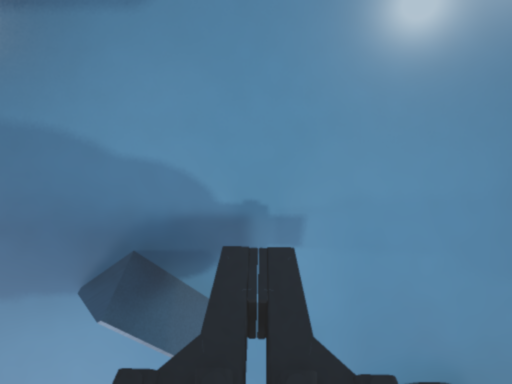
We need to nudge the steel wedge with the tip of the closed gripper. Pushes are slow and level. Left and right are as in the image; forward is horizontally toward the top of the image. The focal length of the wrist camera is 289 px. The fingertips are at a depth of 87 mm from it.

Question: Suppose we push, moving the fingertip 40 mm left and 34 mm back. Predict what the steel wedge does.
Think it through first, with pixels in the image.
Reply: The push goes from (258, 267) to (149, 324).
In the image, it goes mostly left.
The center of mass is at (149, 311). Projected to the push's height, it's at (143, 327).
The push's line passes through the center of mass.
Pushing left, through the center of mass, slides it with almost no turn.
Answer: It slides along with almost no turn.
